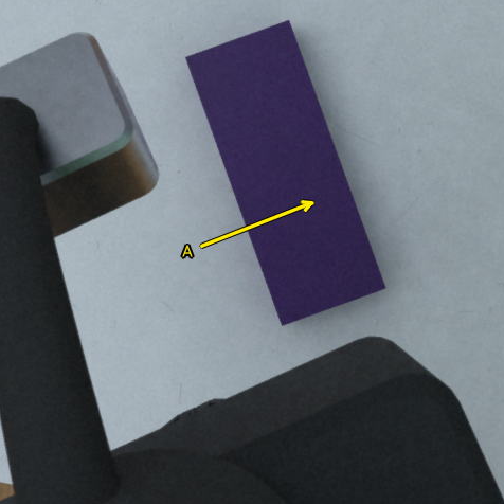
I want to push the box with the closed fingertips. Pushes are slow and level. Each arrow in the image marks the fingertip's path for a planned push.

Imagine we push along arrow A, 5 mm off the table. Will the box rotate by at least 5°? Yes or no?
Yes
